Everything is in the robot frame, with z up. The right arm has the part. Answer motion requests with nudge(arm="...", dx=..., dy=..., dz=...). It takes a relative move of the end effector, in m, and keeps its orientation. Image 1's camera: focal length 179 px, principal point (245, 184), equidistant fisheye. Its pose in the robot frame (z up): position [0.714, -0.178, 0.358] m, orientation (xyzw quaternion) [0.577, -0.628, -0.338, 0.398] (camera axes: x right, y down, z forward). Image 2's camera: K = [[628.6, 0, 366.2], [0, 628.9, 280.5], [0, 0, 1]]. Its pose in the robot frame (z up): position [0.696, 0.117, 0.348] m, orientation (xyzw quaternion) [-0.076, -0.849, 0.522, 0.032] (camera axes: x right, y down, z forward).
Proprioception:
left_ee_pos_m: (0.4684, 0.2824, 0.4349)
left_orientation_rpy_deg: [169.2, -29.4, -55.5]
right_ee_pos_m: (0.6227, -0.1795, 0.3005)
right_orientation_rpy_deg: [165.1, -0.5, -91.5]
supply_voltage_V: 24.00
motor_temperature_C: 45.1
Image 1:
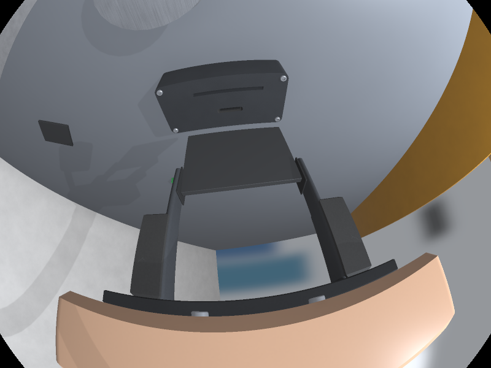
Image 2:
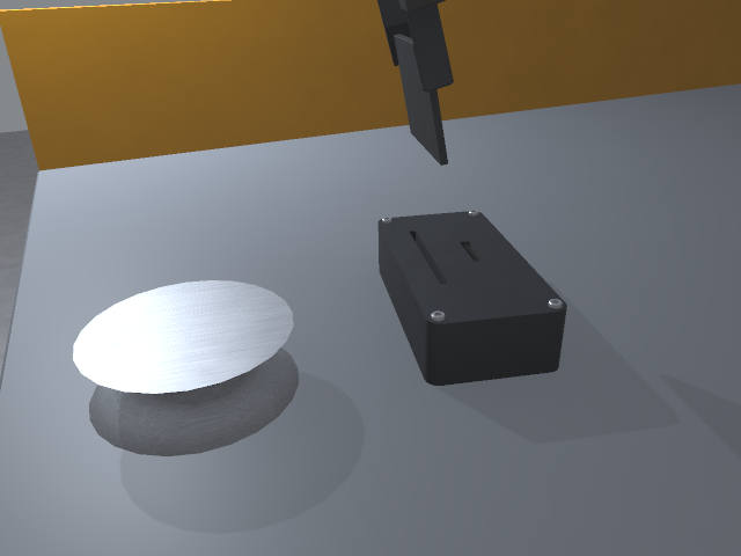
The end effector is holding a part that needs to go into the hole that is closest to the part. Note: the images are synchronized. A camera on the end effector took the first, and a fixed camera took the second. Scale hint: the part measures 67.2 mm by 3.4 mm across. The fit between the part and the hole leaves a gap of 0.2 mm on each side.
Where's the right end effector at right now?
(0.6227, -0.1795, 0.3005)
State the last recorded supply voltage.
24.00 V
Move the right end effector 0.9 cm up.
nudge(arm="right", dx=0.0000, dy=0.0000, dz=0.0090)
